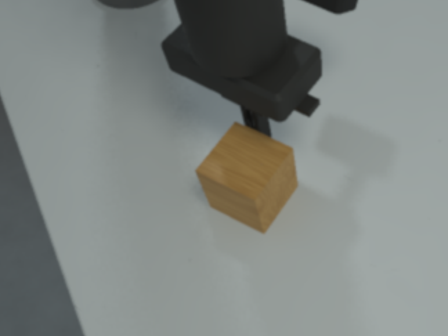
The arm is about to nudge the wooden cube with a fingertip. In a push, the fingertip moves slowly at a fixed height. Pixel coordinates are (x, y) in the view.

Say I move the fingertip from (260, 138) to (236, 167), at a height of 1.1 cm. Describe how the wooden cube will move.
It slides, and turns counterclockwise by about 25° (seen from above).
